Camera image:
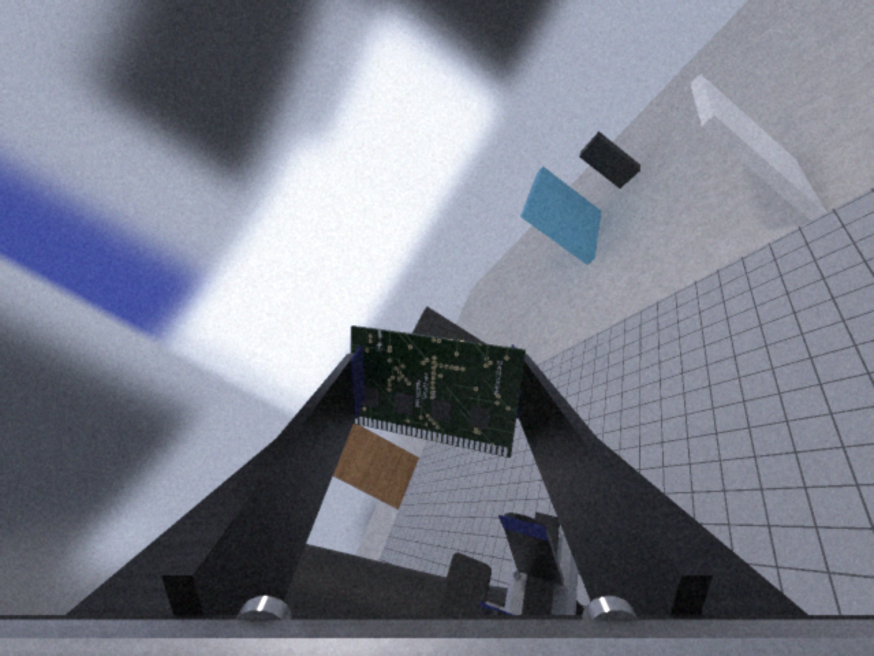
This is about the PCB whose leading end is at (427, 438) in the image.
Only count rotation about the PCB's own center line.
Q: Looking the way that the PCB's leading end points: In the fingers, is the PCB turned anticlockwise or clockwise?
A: clockwise
